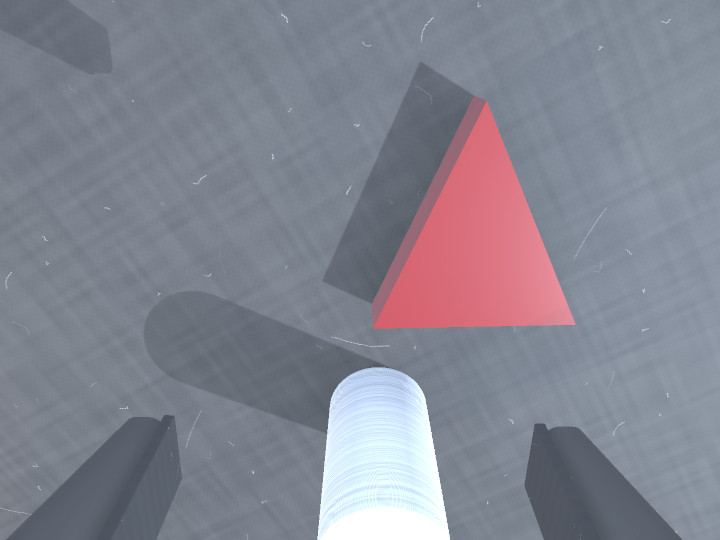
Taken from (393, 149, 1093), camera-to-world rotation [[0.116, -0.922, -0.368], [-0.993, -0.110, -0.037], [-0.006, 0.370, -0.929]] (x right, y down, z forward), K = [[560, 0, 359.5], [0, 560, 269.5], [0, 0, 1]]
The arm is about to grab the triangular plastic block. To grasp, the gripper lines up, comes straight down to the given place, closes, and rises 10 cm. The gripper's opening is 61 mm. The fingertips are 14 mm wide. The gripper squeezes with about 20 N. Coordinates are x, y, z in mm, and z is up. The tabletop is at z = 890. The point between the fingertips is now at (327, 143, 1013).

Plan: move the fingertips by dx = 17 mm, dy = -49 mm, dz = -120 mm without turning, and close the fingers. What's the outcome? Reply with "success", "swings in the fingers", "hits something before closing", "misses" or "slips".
success

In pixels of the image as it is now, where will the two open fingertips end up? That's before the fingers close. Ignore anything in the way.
(412, 205) and (579, 209)

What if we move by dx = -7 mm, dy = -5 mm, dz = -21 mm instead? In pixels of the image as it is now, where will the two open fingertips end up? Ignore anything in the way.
(232, 407) and (516, 414)

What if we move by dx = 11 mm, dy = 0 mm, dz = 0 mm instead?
(179, 392) and (543, 400)

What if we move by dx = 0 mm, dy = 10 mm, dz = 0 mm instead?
(122, 441) and (473, 448)

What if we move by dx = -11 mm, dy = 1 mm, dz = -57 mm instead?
(238, 342) and (458, 347)
